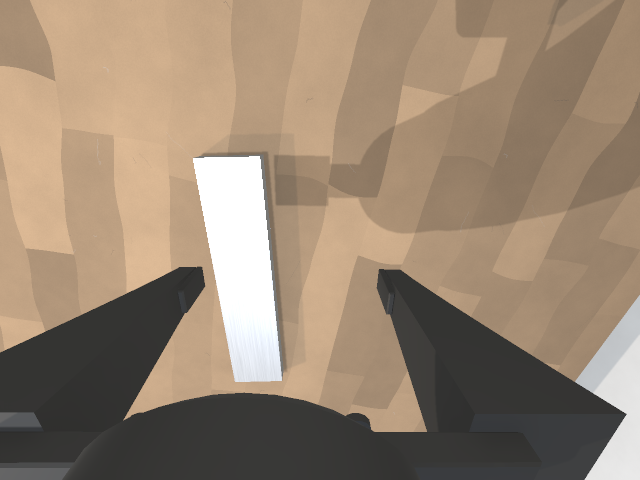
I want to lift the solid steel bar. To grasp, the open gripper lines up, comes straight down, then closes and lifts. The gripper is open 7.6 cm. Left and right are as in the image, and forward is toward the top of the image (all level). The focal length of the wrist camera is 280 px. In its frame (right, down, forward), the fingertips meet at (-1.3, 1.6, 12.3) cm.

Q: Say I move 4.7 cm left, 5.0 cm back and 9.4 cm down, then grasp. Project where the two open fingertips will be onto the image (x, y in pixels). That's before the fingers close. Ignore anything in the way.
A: (198, 271) and (292, 272)

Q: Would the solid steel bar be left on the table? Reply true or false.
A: false

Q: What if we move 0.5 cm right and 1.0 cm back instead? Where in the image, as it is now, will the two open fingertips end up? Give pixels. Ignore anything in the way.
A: (217, 294) and (385, 296)

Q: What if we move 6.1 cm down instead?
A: (239, 228) and (358, 230)

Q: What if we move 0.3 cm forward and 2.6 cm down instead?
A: (221, 245) and (367, 247)
